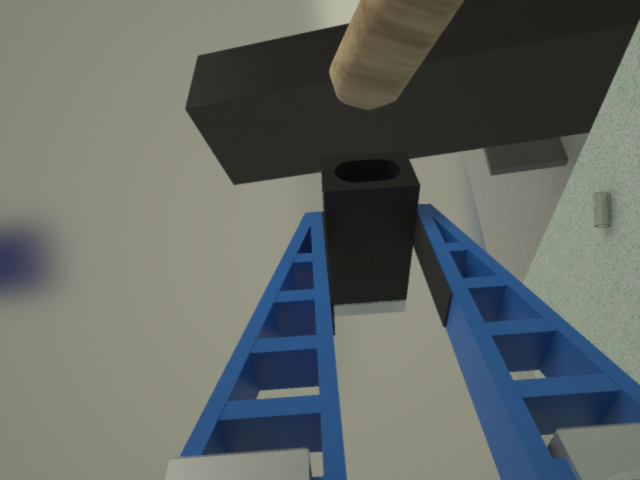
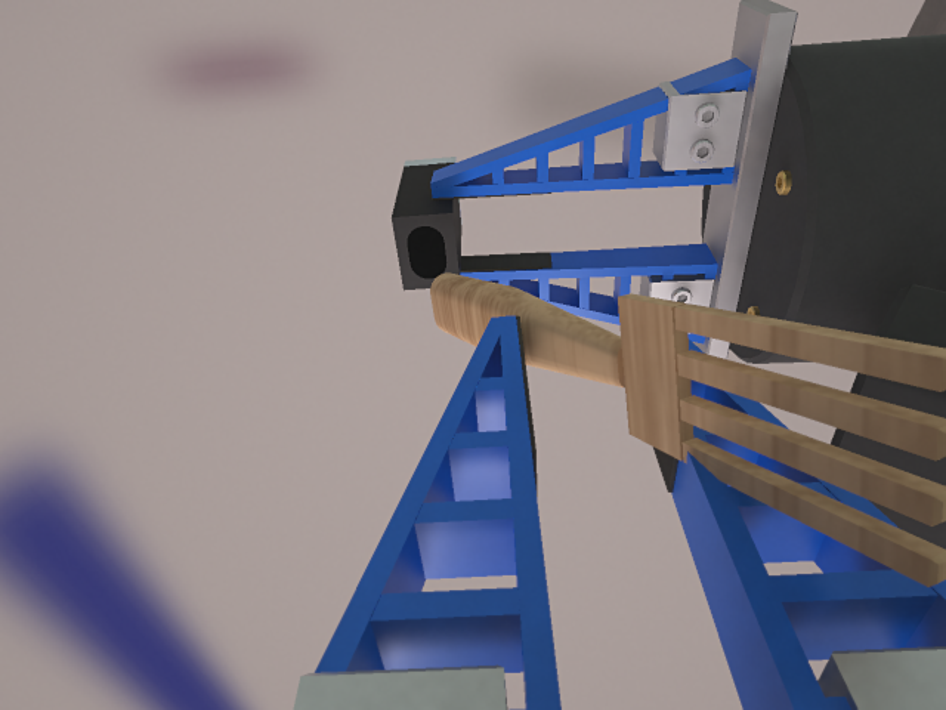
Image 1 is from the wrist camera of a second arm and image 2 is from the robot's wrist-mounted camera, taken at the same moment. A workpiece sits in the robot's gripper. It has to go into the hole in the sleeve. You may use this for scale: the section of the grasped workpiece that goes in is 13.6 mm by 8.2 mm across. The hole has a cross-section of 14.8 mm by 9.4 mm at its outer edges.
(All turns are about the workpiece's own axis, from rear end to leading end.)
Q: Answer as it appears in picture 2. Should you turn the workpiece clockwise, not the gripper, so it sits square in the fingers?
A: Yes

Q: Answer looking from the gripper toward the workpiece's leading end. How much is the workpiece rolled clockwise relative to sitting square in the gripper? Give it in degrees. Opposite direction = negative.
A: -5
